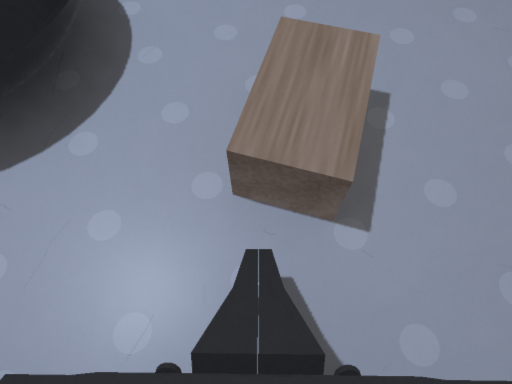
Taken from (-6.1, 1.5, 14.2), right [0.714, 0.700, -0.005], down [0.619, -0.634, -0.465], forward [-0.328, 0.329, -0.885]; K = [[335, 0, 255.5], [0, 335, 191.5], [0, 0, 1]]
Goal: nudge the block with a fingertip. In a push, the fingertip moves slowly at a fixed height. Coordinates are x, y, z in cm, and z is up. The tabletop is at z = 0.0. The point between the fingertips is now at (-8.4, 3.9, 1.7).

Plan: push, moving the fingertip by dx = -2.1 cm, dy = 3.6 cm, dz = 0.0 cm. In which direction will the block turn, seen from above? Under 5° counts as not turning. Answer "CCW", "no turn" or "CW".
no turn

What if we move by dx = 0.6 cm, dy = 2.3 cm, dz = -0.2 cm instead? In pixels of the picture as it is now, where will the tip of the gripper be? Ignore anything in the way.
(309, 238)

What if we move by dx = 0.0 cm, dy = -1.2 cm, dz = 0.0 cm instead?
(236, 291)
